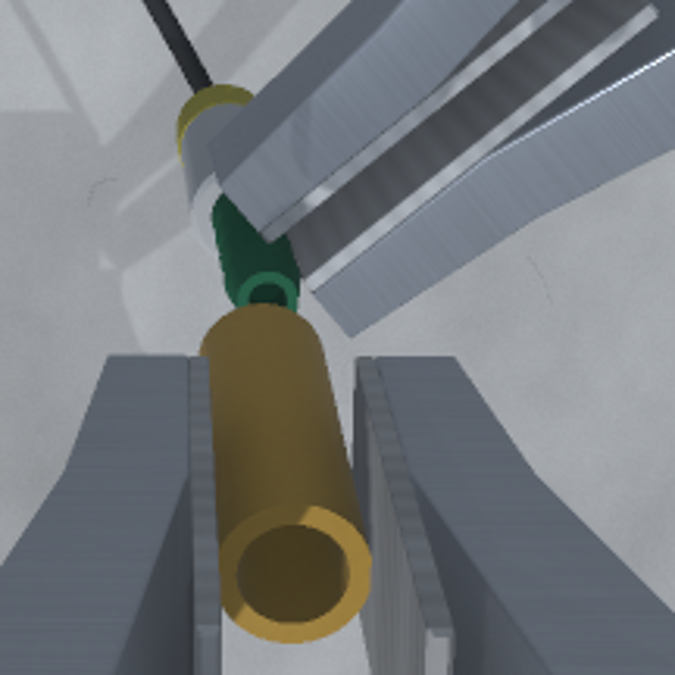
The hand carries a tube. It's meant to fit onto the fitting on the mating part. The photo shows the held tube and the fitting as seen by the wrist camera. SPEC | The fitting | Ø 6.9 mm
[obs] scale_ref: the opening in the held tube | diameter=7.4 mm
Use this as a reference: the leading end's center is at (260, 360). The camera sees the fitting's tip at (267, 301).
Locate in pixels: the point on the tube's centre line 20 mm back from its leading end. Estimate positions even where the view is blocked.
(278, 480)
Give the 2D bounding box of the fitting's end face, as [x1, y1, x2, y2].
[236, 271, 298, 330]
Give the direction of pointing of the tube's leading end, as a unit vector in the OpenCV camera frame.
[-0.01, -0.31, 0.95]
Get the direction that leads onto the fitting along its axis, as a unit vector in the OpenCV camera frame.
[-0.02, -0.24, 0.97]
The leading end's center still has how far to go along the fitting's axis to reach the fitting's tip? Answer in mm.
11.5 mm
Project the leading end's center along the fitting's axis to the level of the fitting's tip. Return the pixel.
(250, 314)
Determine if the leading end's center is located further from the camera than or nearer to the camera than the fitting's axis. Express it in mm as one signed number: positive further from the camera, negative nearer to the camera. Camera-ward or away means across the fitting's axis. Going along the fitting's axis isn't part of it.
0.8
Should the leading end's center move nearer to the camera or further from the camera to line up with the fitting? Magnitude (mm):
0.8 mm nearer
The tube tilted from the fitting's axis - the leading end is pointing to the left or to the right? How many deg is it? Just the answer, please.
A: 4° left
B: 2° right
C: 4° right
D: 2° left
B
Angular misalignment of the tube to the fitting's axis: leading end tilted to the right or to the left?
right
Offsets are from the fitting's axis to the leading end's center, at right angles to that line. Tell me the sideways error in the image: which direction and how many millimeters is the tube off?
Left, 1.7 mm
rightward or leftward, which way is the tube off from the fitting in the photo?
leftward
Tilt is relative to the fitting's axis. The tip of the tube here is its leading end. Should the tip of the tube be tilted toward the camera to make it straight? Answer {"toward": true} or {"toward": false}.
{"toward": false}
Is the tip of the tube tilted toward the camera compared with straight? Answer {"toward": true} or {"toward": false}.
{"toward": true}
